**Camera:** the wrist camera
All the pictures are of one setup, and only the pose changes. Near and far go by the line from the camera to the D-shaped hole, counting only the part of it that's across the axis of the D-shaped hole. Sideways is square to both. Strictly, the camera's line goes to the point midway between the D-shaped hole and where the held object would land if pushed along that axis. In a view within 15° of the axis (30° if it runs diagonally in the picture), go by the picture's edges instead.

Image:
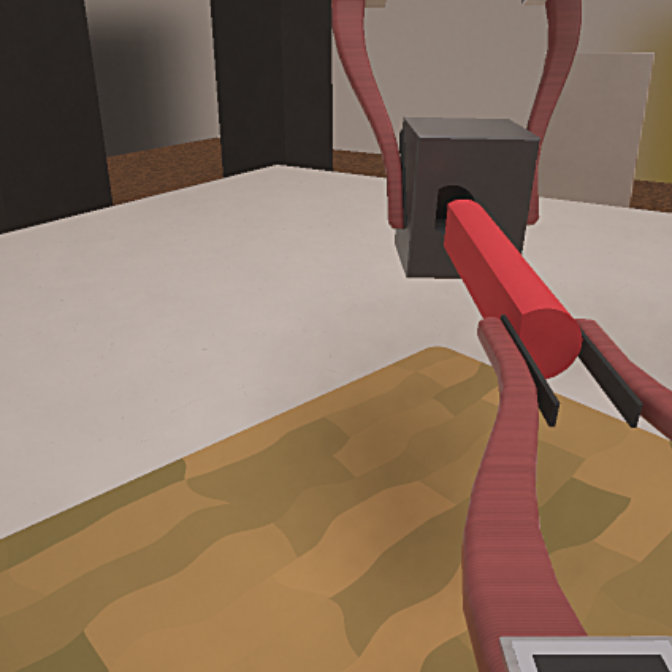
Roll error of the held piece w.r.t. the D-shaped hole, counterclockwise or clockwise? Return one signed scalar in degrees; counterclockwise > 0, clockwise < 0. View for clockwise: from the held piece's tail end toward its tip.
0
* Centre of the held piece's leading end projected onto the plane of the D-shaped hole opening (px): (450, 209)

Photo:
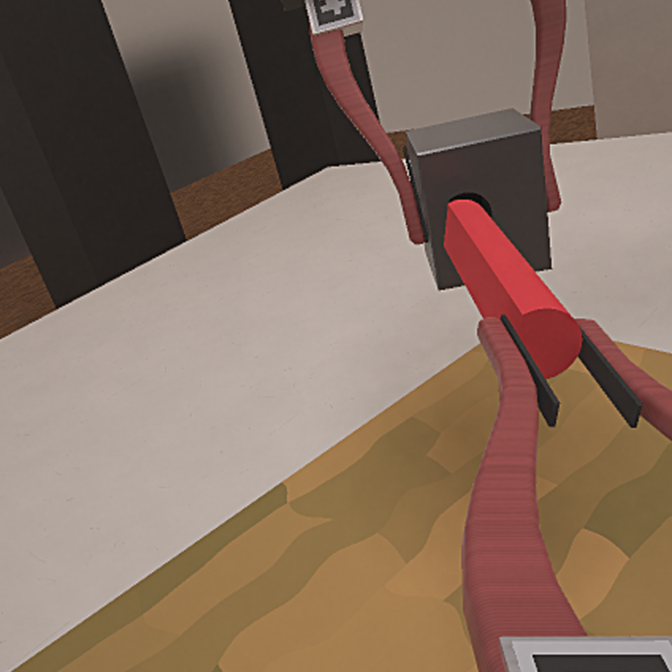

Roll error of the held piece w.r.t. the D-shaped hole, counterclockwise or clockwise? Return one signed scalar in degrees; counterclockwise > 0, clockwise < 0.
-14
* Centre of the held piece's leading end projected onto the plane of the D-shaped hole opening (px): (453, 211)

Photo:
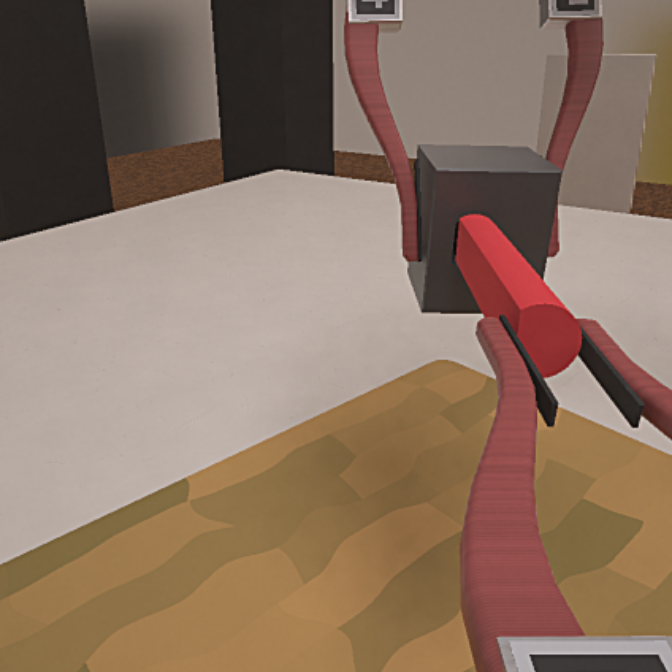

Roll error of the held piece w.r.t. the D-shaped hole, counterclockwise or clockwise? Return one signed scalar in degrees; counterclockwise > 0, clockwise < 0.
0
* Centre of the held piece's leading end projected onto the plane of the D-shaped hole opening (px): (469, 235)

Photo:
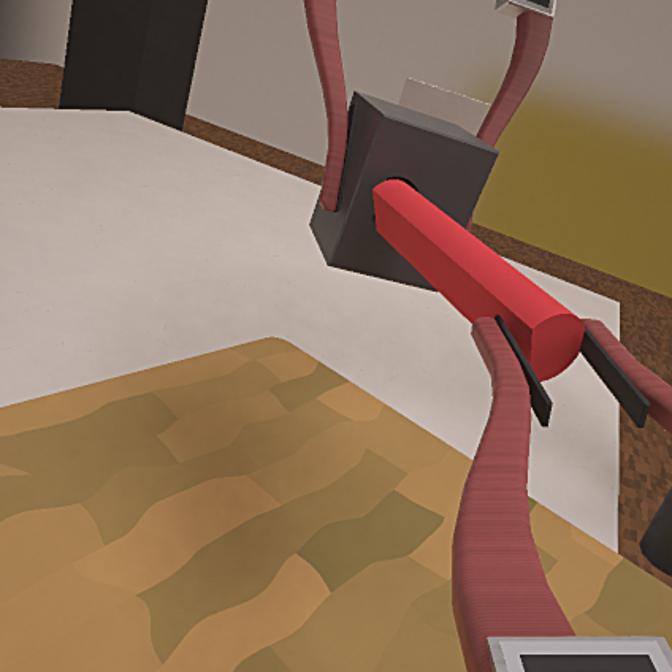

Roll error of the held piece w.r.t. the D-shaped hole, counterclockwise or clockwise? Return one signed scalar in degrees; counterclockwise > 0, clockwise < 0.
+28
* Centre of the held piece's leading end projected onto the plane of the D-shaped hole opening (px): (385, 202)

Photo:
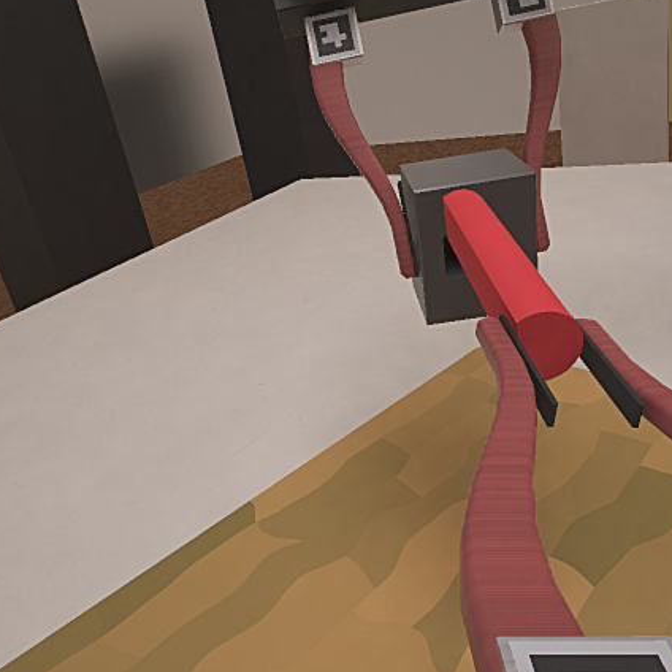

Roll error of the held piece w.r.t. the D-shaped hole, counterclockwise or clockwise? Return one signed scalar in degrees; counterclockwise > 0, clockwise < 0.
+3
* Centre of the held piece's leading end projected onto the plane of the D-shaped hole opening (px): (452, 204)

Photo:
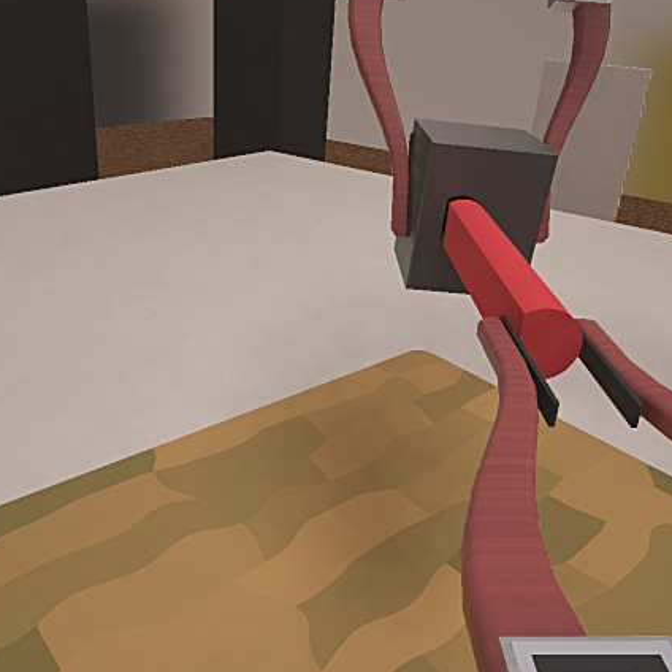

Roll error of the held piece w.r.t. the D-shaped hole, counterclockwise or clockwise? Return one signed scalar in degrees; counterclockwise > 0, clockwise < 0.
+2
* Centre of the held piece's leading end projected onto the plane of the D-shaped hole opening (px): (458, 221)

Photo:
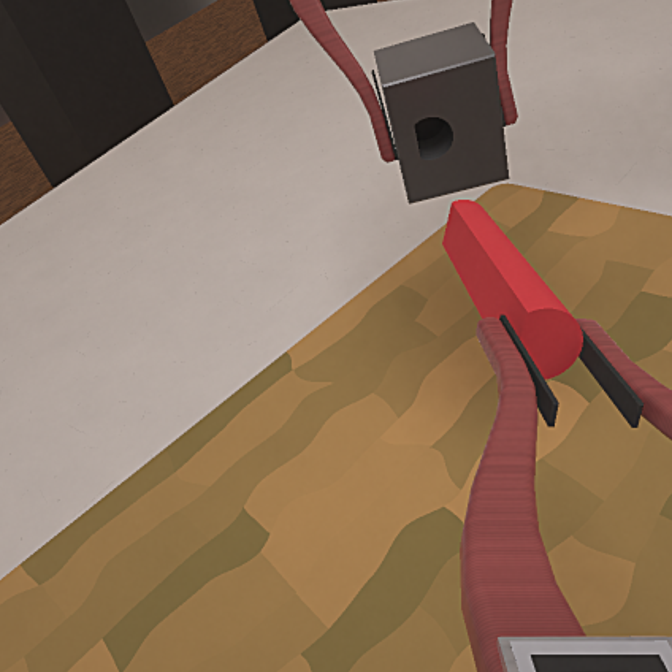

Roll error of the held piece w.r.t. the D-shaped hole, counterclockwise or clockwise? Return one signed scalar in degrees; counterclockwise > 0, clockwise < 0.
-24
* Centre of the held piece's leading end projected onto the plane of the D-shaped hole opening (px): (436, 151)

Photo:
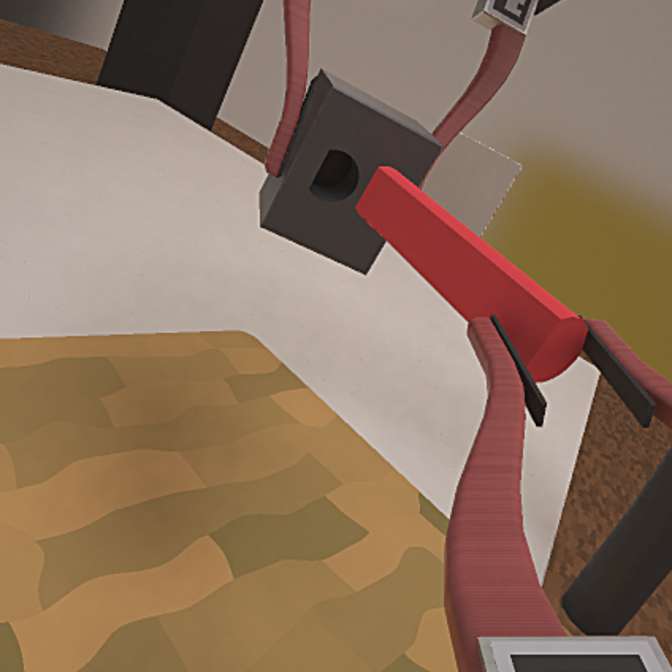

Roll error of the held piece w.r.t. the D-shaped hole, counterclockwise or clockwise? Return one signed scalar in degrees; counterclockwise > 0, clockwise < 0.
-1
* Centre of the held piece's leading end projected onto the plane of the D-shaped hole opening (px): (370, 178)
